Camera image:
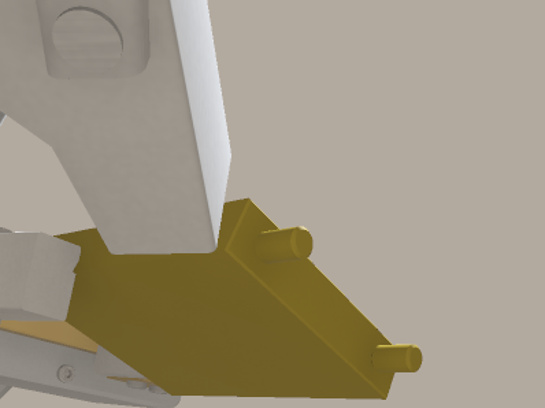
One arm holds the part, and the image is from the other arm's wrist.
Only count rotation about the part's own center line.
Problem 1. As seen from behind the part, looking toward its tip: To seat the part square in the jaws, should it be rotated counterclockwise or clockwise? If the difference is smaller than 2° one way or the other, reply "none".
clockwise
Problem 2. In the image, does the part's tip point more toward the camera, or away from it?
toward
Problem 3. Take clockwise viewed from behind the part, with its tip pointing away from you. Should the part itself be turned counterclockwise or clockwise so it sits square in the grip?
clockwise
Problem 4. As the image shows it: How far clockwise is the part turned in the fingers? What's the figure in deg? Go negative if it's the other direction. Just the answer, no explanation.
19
